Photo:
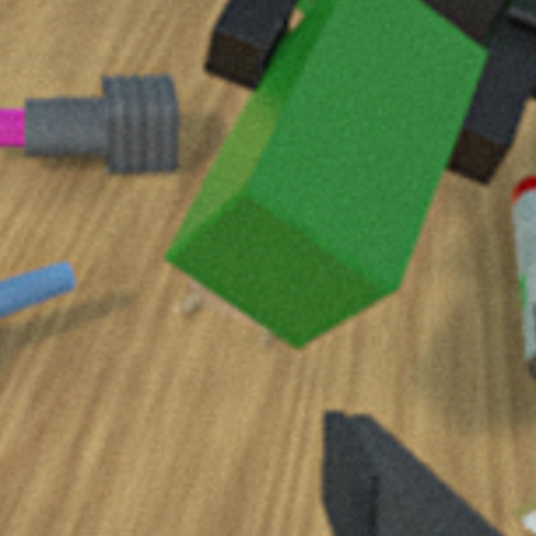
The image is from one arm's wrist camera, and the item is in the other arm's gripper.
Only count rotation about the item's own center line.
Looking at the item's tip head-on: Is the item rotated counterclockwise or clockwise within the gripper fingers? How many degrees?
clockwise, 19.9°

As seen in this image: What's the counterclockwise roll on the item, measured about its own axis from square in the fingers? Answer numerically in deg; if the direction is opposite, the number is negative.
-19.9

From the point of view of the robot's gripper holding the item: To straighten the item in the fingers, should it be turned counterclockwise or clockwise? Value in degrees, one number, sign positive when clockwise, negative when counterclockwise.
19.9
